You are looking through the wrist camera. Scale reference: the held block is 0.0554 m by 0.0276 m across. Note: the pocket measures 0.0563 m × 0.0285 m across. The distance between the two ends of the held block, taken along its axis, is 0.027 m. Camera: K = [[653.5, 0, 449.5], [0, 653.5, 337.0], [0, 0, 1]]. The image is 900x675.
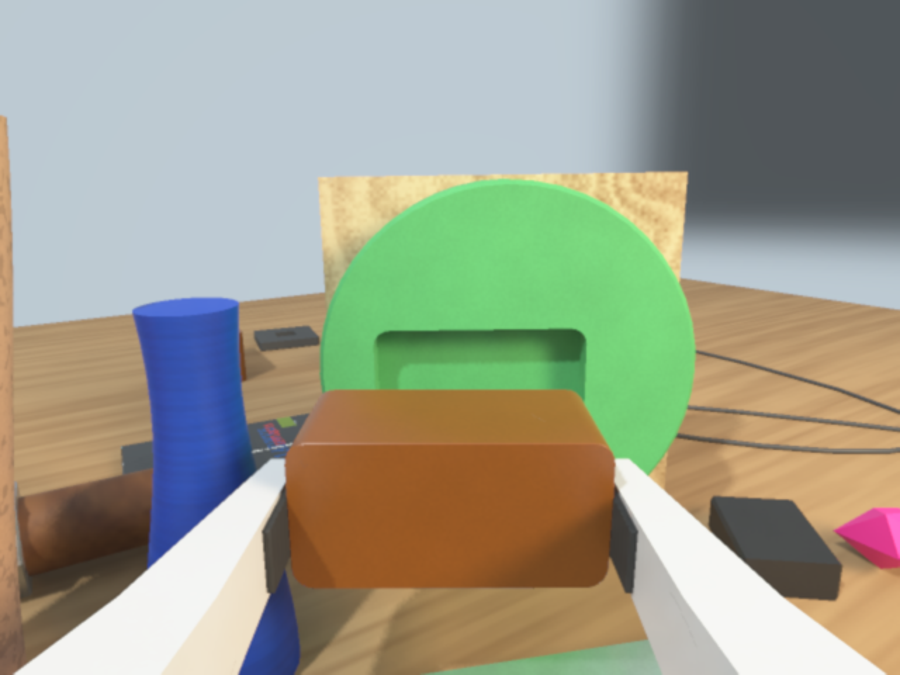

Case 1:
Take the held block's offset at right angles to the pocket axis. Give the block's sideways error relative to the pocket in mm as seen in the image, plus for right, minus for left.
-8 mm

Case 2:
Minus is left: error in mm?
-8 mm

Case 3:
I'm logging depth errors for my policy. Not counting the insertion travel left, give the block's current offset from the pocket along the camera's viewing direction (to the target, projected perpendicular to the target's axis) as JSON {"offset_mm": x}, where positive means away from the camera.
{"offset_mm": 2}
